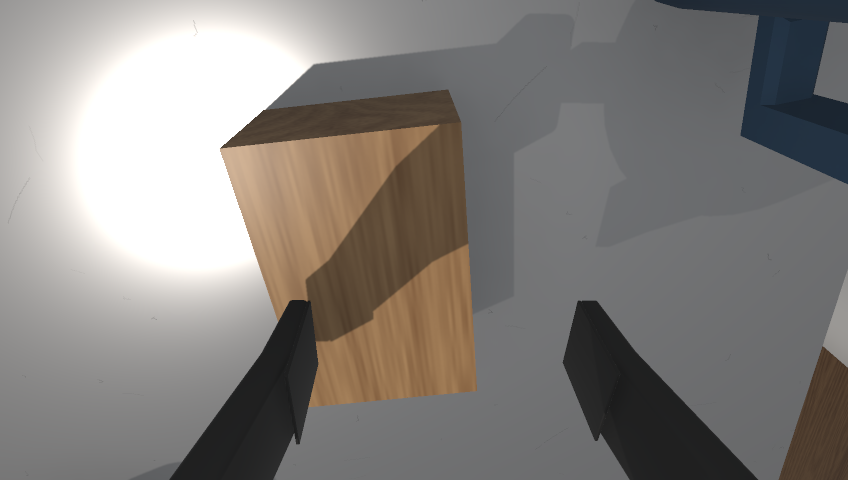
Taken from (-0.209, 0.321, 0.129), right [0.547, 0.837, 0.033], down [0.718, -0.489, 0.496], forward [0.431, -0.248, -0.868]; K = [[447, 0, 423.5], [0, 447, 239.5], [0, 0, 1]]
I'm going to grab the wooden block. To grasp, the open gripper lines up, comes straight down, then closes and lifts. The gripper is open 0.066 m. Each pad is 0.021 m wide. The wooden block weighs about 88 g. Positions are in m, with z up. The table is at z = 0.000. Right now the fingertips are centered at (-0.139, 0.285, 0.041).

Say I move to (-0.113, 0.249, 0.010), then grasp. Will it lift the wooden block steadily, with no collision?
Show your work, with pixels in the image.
Open fingertips: (299, 365) and (481, 364)
Their height above the table: 0.010 m
Way in: clear.
The fingers overlap it by 0.025 m from their tips.
They only catch its edge, so the first finger pushes it aside.
Answer: No.
